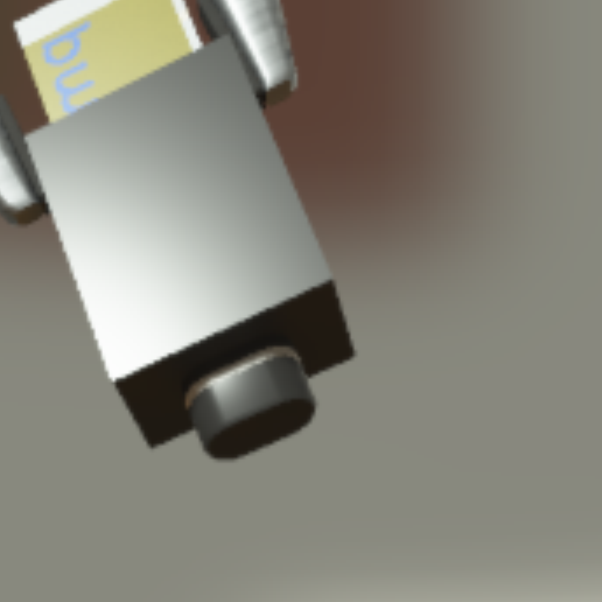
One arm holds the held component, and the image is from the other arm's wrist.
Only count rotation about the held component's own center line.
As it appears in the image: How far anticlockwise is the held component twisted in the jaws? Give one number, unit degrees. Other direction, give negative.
6
